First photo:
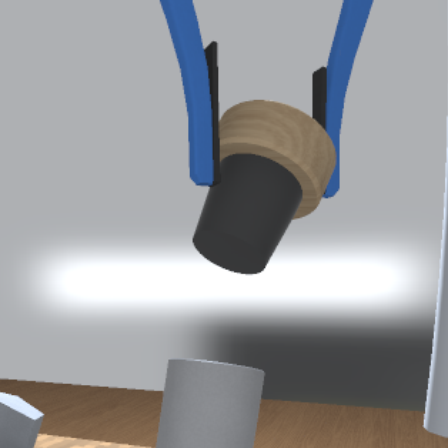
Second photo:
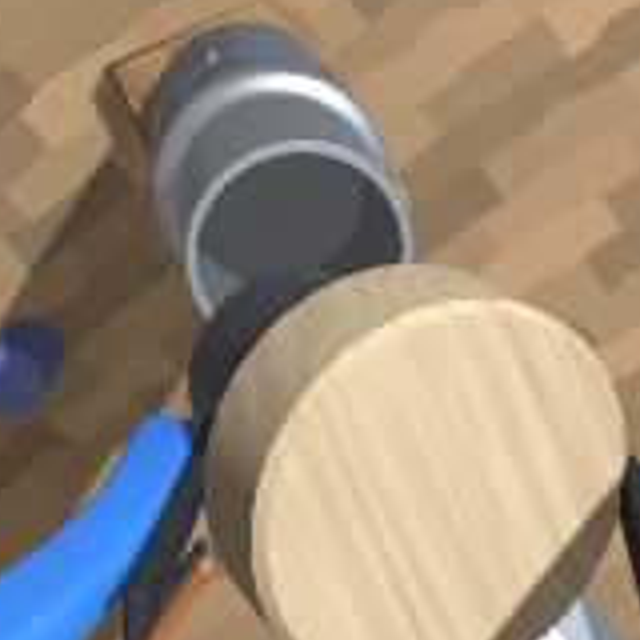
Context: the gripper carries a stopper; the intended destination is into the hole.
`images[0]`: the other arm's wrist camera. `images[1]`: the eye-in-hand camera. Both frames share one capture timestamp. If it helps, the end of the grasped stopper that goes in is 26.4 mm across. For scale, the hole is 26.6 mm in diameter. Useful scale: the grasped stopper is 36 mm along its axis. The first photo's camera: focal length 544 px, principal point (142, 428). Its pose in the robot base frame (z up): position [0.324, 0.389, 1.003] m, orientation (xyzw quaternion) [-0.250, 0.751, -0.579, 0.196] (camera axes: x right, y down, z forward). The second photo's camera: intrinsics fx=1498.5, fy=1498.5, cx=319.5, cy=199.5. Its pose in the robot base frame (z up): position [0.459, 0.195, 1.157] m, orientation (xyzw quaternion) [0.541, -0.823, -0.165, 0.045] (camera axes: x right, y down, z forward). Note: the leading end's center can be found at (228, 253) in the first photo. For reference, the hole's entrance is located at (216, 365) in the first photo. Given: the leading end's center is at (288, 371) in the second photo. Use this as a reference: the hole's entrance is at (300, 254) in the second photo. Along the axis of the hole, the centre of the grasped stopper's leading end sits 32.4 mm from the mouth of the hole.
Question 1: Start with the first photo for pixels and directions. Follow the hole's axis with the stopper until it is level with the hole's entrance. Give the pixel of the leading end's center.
(212, 363)
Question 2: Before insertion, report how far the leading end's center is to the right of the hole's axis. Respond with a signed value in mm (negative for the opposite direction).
-1.3
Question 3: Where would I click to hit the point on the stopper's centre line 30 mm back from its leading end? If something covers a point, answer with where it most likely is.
(268, 164)
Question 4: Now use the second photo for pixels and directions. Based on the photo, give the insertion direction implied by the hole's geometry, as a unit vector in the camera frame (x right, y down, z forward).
[-0.11, -0.23, 0.97]
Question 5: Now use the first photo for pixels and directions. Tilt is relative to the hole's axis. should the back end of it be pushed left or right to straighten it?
left
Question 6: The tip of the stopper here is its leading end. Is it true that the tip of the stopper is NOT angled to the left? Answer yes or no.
no
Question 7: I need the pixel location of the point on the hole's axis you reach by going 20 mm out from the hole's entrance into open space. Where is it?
(225, 300)
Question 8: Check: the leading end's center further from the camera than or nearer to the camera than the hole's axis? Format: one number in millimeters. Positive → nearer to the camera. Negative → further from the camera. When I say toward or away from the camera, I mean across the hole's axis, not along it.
6.0
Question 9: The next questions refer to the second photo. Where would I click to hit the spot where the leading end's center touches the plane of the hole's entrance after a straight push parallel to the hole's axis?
(264, 286)
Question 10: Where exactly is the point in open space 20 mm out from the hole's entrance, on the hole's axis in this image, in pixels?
(318, 299)
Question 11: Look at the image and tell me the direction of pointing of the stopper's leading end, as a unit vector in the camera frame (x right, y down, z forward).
[-0.41, -0.22, 0.88]
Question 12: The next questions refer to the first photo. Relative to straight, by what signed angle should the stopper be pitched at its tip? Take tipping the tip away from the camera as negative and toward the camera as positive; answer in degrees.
-10.0°
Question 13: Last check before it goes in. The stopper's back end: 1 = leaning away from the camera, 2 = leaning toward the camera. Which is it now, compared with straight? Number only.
1
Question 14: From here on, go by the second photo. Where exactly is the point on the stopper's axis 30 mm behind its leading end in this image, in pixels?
(420, 480)
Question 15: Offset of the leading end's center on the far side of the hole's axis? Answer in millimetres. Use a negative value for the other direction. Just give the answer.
2.5
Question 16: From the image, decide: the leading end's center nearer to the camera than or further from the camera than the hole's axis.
further
